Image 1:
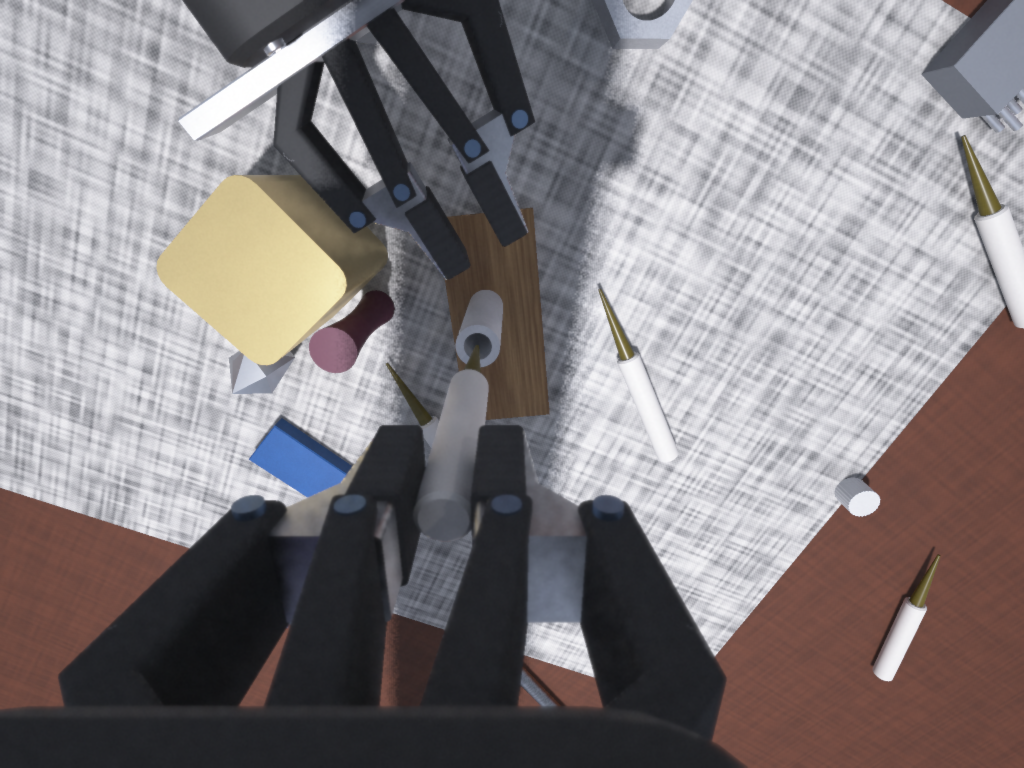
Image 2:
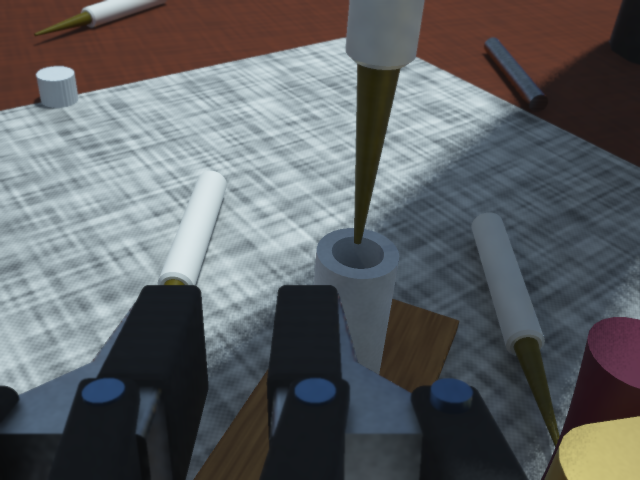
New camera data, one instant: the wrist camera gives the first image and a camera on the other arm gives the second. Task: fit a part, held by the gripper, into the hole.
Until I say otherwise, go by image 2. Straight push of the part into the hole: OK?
Yes. It's lined up and straight, so slide it straight in.
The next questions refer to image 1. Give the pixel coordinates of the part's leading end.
(477, 346)
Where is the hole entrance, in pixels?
(477, 346)
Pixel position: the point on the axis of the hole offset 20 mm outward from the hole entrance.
(473, 365)
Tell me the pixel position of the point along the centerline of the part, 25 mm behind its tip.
(472, 371)
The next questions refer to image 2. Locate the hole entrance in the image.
(357, 252)
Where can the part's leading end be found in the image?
(357, 242)
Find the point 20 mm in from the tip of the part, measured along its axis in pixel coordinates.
(368, 150)
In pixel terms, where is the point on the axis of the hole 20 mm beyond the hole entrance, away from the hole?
(369, 163)
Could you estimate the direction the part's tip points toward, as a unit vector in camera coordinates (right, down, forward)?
[-0.07, 0.80, 0.59]
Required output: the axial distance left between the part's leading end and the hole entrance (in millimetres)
3.1
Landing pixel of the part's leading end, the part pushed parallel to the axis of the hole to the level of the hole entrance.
(355, 254)
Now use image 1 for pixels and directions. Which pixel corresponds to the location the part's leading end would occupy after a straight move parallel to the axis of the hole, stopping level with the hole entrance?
(477, 344)
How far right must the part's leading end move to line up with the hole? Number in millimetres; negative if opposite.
0.2
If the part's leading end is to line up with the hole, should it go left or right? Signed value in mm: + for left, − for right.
-0.2
